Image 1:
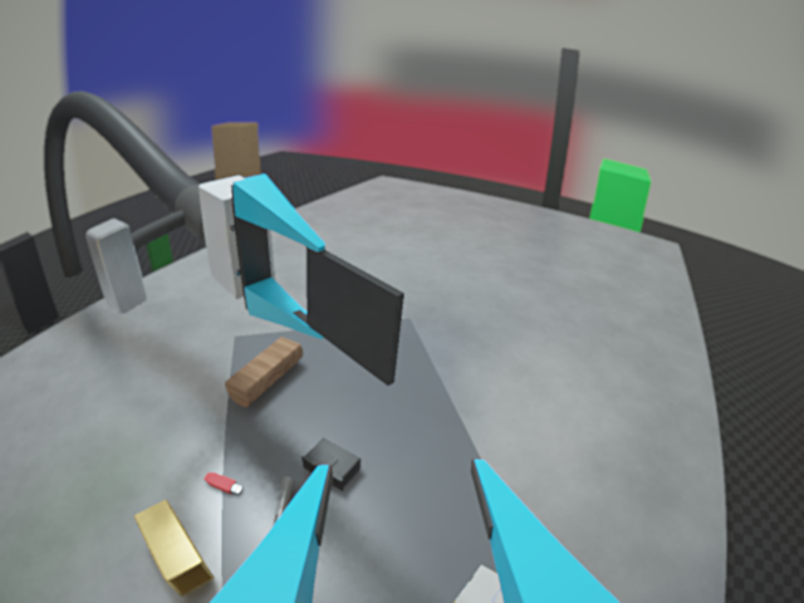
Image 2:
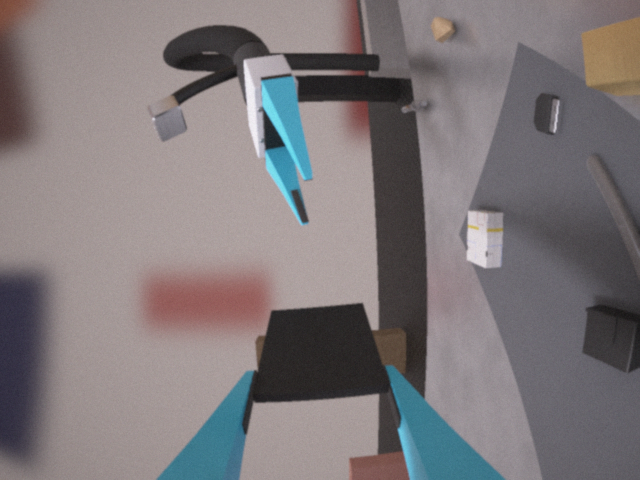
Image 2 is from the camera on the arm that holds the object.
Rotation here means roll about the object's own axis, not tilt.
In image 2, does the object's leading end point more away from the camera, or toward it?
away
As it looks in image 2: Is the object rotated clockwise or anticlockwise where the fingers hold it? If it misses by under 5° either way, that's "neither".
neither
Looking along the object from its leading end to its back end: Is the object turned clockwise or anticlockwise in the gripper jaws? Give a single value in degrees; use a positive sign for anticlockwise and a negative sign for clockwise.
-3
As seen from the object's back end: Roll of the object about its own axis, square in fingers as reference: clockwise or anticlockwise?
anticlockwise
